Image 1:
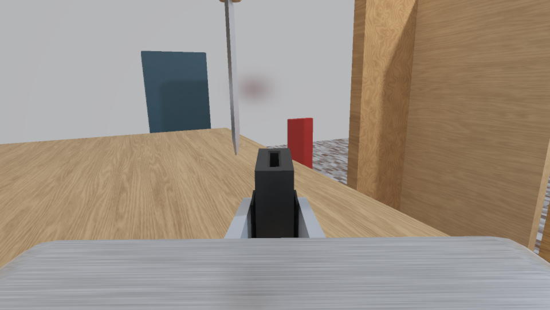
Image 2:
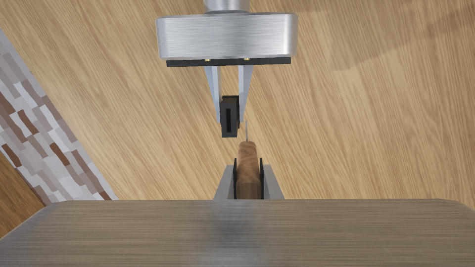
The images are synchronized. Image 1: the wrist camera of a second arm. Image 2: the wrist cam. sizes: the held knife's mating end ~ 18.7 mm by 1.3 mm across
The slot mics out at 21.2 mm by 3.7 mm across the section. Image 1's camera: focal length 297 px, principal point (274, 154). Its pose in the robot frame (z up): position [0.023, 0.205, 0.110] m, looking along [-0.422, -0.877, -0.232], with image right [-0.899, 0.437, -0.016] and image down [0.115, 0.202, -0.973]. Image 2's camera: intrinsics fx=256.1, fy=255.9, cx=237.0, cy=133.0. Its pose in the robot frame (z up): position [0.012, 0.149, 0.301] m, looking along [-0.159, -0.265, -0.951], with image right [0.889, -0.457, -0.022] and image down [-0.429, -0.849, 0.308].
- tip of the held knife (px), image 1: (237, 152)
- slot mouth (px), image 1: (274, 158)
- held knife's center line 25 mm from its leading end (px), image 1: (234, 91)
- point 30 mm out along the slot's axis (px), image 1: (273, 79)
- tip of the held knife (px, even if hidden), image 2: (246, 129)
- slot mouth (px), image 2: (228, 120)
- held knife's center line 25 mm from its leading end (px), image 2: (246, 136)
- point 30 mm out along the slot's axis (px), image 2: (226, 129)
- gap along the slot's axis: 0.4 mm
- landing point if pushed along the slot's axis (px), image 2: (246, 129)
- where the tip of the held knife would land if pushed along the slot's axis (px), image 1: (237, 153)
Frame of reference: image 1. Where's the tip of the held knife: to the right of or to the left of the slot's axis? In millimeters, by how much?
15.1 mm left
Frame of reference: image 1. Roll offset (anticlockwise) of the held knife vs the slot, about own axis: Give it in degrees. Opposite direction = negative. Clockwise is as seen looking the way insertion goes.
1
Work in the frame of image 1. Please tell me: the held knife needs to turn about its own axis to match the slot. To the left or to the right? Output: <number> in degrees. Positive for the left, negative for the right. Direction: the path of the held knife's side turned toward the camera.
1
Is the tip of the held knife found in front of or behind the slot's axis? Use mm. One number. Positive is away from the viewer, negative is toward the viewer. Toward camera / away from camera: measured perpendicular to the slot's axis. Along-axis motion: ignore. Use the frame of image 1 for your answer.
9.1
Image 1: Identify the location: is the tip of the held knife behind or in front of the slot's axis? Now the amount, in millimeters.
9.1 mm behind
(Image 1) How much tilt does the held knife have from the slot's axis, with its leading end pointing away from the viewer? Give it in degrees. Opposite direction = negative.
1
